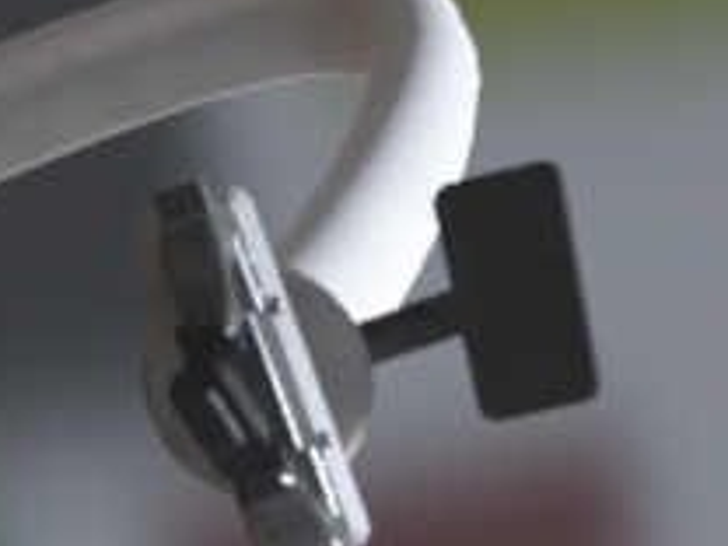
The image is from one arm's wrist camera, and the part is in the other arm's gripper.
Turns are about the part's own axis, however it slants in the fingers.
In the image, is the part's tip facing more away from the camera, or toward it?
Toward

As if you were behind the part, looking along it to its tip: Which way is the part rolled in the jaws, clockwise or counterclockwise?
Clockwise
